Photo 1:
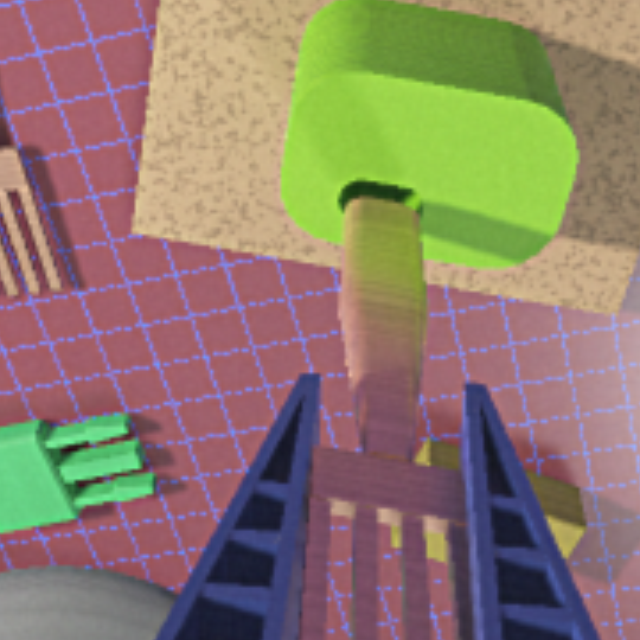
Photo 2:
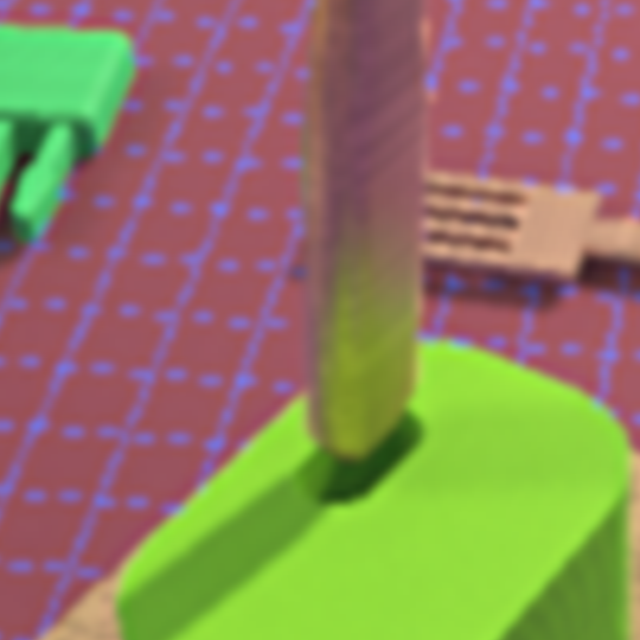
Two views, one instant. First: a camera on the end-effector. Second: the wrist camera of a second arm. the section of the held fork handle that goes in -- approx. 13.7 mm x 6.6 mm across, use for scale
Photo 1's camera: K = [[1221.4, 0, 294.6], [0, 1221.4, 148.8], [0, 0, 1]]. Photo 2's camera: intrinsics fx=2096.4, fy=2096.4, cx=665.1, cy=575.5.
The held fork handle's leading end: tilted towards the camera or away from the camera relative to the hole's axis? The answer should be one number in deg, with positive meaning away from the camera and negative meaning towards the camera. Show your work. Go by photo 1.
If it were straight, the held fork handle would be seen about 30° from end-on
It's seen about 23° from end-on
Its rear end leans 30 - 23 = 7° towards the camera, so its leading end points away from the camera
Final answer: 7
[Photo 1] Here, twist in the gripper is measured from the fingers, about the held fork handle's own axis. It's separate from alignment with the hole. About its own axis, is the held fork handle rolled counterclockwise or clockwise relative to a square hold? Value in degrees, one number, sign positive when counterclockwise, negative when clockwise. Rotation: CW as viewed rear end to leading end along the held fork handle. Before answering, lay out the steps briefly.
Across its leading end, its midline runs from (359, 205) to (404, 213)
Square in the fingers, that would run from (359, 209) to (404, 210)
So it's rolled about 9° clockwise
Final answer: -9
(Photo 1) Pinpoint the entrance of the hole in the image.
(381, 204)
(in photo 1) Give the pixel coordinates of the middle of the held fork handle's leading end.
(381, 209)
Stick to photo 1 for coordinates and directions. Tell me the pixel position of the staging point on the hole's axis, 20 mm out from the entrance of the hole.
(381, 262)
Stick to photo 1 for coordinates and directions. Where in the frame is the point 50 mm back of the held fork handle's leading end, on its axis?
(384, 348)
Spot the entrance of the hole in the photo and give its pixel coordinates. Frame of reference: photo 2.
(360, 453)
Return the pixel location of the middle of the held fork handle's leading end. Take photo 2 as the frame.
(361, 434)
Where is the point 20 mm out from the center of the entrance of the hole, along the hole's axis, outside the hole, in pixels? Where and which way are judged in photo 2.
(340, 297)
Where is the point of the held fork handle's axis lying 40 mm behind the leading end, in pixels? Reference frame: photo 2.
(367, 104)
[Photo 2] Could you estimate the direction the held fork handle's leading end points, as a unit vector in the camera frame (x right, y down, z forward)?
[-0.12, 0.64, 0.75]
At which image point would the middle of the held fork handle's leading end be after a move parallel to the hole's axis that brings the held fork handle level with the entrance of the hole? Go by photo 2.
(363, 455)
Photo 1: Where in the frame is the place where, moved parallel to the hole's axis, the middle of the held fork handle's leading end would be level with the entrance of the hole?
(381, 201)
